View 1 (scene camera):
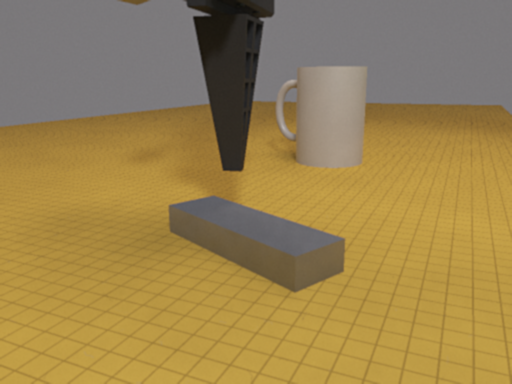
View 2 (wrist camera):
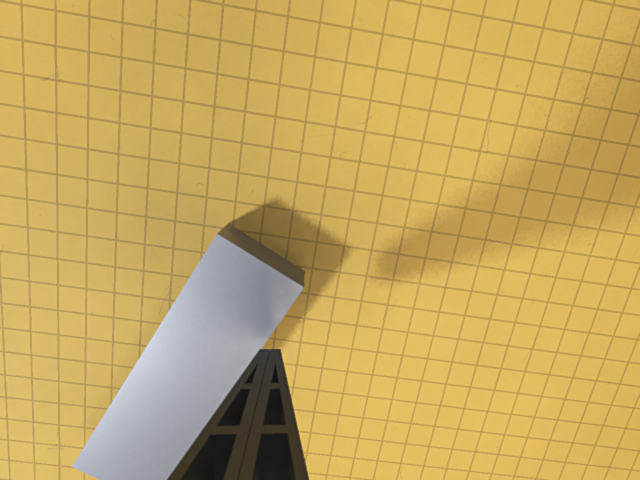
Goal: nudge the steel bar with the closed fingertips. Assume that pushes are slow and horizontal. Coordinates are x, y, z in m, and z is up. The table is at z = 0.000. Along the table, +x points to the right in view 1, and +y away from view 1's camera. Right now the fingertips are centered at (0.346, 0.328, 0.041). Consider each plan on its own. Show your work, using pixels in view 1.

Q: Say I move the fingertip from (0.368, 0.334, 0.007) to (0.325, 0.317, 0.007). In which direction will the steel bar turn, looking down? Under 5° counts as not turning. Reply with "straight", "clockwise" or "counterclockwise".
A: Center of mass: (246, 234)
Path: (264, 215) to (202, 223)
Looking along the push, its line passes 0.040 m right of the center of mass.
Pushing on the right turns it counterclockwise.
Answer: counterclockwise

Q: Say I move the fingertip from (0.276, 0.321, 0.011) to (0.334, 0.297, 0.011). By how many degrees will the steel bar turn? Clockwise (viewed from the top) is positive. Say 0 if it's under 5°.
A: Center of mass: (246, 234)
Path: (131, 216) to (212, 226)
Looking along the push, its line passes 0.002 m left of the center of mass.
The fingertip meets that side 63° from head-on, so it slides along it, and the force ends up left of the center of mass.
That turns it clockwise.
Answer: 16
